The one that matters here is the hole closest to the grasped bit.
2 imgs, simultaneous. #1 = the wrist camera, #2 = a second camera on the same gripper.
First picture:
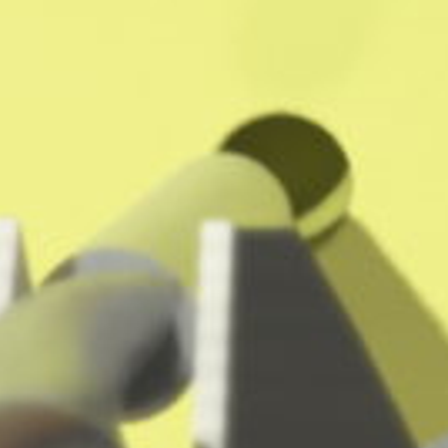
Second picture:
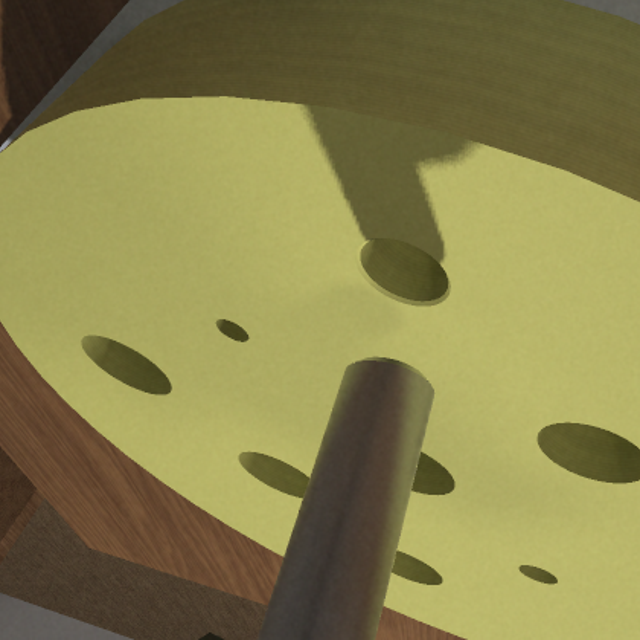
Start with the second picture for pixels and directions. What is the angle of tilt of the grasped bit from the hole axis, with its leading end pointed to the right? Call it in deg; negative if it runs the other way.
-8
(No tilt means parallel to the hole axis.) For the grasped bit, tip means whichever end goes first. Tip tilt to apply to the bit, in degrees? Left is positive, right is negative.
-8°
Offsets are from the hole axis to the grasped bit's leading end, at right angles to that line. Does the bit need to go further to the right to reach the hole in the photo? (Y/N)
N
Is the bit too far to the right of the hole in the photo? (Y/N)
Y
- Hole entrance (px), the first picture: [281, 186]
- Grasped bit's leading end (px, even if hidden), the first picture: [225, 220]
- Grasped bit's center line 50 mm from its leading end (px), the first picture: [45, 408]
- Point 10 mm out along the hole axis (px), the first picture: [279, 210]
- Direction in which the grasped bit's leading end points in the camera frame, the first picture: [0.13, -0.26, 0.96]
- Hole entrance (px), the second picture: [402, 273]
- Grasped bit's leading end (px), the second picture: [391, 375]
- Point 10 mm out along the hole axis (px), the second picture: [370, 339]
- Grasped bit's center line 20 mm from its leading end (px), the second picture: [338, 561]
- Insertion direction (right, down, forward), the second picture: [0.34, -0.71, 0.61]
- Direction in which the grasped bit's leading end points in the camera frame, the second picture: [0.22, -0.77, 0.59]
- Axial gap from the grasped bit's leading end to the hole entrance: 13 mm
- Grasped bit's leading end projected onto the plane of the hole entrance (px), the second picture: [430, 288]
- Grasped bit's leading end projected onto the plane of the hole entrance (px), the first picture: [232, 189]
